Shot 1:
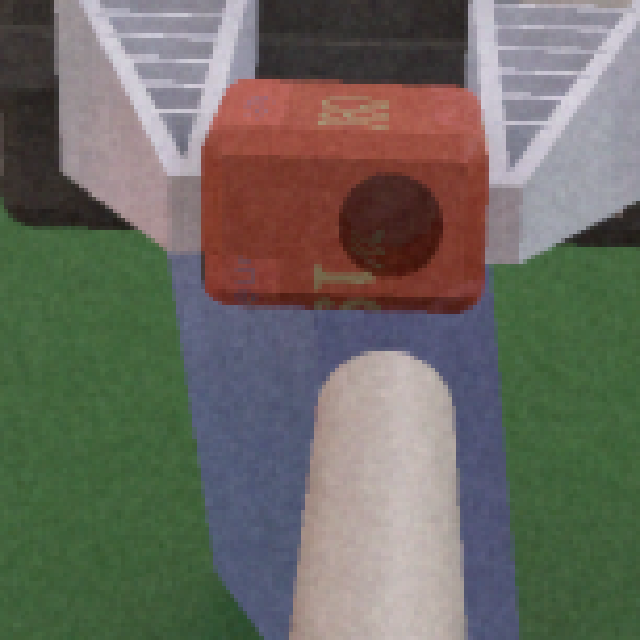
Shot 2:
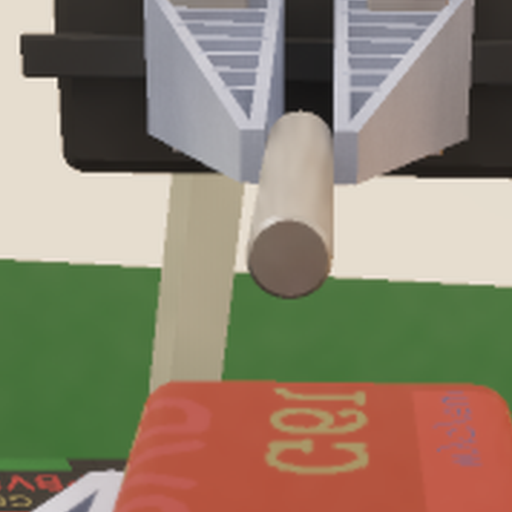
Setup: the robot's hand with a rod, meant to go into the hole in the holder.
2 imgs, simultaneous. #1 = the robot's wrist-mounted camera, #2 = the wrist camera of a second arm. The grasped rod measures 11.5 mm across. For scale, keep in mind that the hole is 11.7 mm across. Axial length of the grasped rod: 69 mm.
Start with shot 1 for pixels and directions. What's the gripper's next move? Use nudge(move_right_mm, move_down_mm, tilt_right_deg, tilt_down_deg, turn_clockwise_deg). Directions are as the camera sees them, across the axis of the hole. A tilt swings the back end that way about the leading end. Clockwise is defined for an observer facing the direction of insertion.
nudge(-0.1, 0.3, 0, 0, 0)
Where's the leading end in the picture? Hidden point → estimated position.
(385, 415)
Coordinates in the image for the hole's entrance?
(390, 226)
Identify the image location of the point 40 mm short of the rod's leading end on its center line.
(379, 601)
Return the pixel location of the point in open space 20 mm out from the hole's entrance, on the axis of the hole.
(389, 272)
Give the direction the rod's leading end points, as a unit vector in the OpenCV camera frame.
[0.00, -0.44, 0.90]
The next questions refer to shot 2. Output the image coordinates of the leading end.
(289, 258)
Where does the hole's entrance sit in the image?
(268, 472)
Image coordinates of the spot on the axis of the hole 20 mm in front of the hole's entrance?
(276, 393)
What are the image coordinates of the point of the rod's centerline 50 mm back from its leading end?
(297, 170)
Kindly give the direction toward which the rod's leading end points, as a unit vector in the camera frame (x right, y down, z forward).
[0.00, 0.43, -0.90]
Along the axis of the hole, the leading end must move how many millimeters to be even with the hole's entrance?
67.9 mm
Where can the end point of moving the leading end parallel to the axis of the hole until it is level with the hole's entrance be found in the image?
(268, 469)
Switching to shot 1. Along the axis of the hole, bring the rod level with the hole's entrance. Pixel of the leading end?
(391, 223)
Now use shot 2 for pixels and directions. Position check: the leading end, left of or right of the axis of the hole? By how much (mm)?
left, 0.1 mm
